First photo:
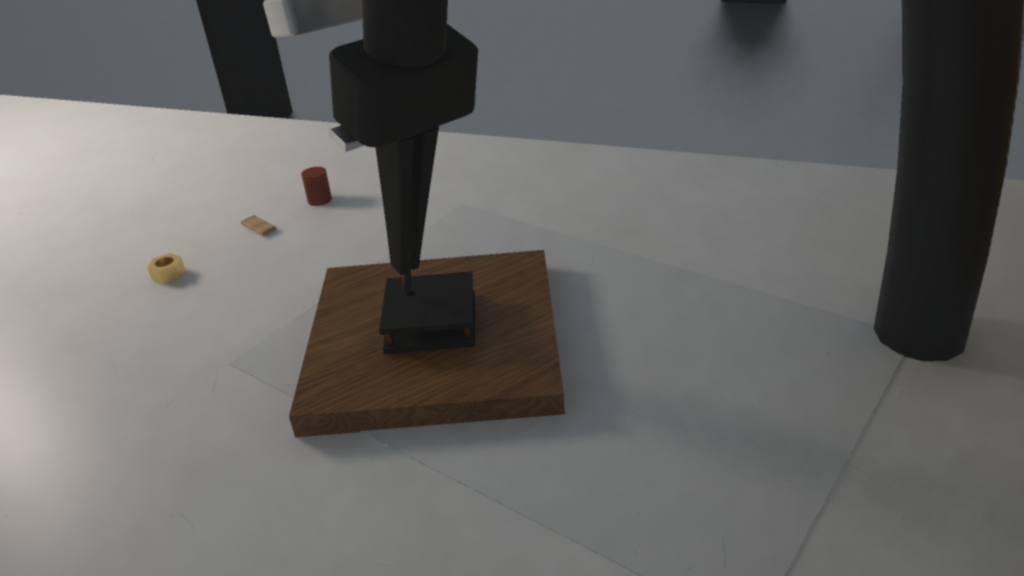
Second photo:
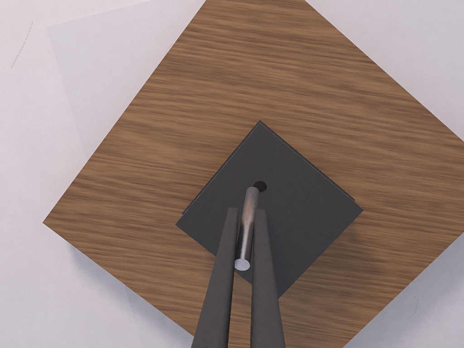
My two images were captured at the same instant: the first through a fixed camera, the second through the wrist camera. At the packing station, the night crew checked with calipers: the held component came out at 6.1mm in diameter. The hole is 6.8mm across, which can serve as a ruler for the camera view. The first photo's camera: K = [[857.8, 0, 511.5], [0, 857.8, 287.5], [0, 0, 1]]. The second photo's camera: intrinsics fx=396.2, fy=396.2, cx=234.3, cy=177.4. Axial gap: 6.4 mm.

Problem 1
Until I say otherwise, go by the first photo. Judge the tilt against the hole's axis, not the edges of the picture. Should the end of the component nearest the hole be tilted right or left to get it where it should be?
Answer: right

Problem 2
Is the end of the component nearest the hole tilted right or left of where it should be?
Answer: left

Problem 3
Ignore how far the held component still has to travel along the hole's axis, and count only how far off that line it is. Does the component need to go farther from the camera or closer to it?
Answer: Farther from the camera, by 2 mm.

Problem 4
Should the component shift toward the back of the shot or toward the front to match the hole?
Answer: Toward the back

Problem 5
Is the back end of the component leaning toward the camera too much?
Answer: Yes

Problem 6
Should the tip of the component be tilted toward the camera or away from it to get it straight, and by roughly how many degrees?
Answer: Toward the camera, 20°
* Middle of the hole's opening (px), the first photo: (410, 293)
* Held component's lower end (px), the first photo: (406, 288)
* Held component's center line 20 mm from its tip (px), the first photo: (406, 271)
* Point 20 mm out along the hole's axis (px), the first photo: (407, 271)
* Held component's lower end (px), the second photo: (252, 192)
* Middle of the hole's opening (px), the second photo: (260, 187)
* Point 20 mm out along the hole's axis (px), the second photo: (260, 198)
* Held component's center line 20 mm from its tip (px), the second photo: (248, 218)
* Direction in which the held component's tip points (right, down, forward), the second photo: [0.13, -0.55, 0.83]
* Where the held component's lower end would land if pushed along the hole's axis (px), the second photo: (252, 188)
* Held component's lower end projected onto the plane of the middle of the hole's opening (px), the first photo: (407, 295)

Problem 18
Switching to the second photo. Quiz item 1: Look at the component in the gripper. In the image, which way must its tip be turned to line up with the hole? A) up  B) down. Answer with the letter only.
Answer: B

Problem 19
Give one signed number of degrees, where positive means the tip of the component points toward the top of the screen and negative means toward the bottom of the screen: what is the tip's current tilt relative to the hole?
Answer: 20

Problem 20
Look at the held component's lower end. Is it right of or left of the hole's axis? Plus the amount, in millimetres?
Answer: 3 mm left
